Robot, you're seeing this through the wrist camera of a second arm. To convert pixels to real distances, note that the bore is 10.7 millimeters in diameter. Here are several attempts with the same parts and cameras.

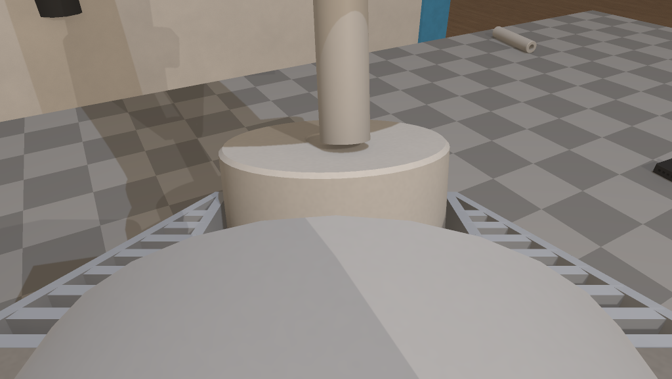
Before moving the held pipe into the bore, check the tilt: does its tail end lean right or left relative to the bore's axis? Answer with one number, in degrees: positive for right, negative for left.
-1

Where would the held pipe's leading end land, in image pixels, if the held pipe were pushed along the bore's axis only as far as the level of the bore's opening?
x=345, y=147

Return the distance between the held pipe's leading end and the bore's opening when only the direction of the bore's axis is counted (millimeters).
1.4 mm

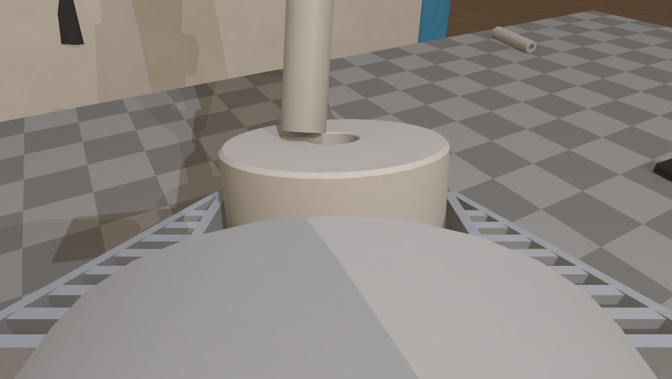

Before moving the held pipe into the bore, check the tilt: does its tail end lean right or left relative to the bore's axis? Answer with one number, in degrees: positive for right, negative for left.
6

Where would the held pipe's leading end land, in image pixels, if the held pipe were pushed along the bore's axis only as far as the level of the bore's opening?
x=303, y=136

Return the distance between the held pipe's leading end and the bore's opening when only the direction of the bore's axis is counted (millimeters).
1.1 mm

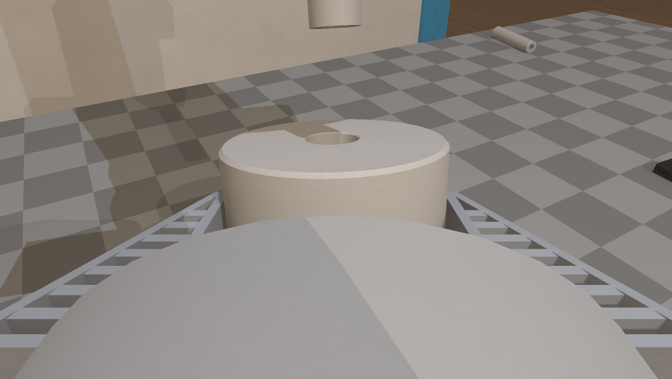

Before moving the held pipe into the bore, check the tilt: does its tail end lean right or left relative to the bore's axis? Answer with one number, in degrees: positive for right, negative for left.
-1

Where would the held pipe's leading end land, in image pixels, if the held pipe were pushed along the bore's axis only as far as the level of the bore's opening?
x=338, y=142

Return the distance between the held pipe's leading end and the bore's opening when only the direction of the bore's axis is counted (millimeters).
20.8 mm

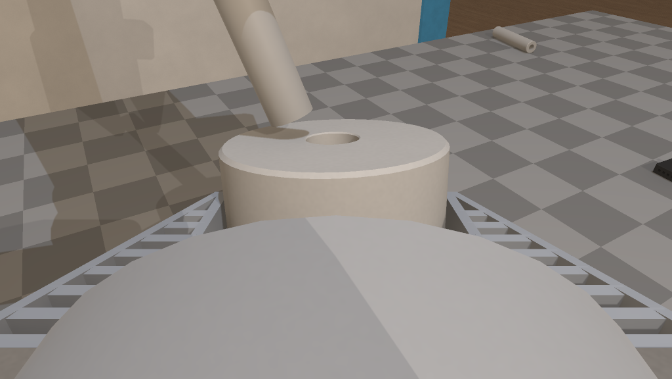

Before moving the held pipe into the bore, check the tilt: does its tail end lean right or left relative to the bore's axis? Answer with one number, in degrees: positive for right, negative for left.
-20

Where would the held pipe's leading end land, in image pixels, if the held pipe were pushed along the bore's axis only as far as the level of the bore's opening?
x=293, y=135

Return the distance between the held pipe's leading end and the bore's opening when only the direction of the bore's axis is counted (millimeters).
3.9 mm

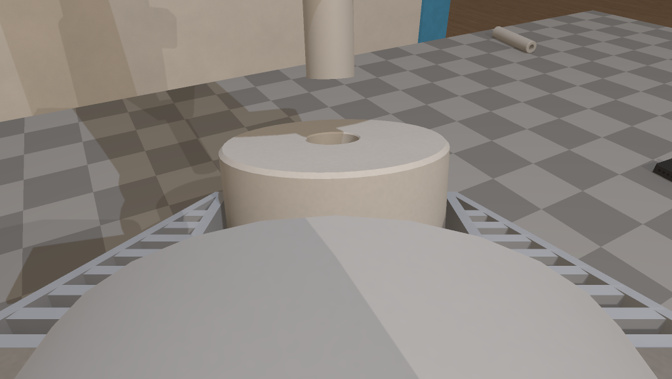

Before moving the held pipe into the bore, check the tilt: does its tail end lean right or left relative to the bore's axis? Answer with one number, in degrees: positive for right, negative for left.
0

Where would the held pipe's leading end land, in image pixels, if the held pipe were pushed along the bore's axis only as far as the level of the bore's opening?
x=332, y=137

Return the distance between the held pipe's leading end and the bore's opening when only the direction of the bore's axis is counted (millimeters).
12.0 mm

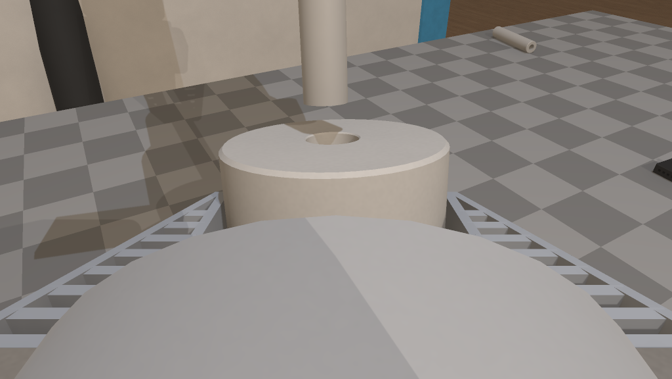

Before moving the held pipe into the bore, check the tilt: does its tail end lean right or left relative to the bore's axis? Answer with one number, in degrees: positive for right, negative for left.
0

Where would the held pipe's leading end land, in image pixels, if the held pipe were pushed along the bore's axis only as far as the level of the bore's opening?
x=326, y=132

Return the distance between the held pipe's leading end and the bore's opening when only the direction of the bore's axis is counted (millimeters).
6.2 mm

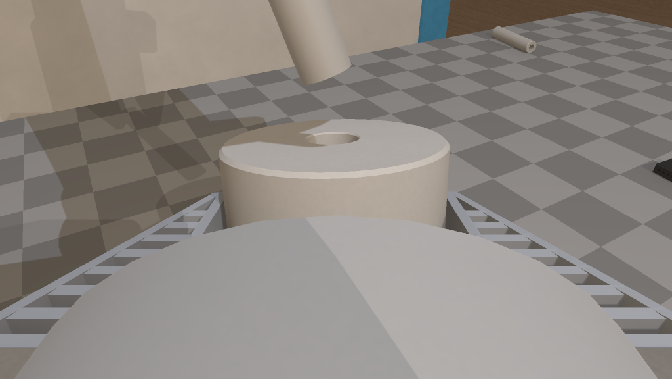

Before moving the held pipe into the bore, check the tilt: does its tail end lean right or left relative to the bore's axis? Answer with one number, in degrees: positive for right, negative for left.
-19

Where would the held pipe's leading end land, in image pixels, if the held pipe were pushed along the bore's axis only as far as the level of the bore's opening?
x=329, y=147

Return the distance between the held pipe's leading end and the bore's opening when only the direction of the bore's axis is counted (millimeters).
13.1 mm

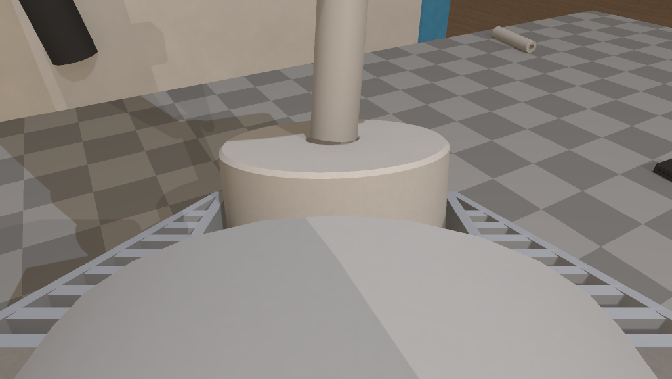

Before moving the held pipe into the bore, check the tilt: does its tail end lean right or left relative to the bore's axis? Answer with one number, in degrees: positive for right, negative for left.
5

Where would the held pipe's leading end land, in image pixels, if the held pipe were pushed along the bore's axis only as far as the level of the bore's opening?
x=333, y=139

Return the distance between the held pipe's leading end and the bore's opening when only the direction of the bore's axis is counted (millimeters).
0.6 mm
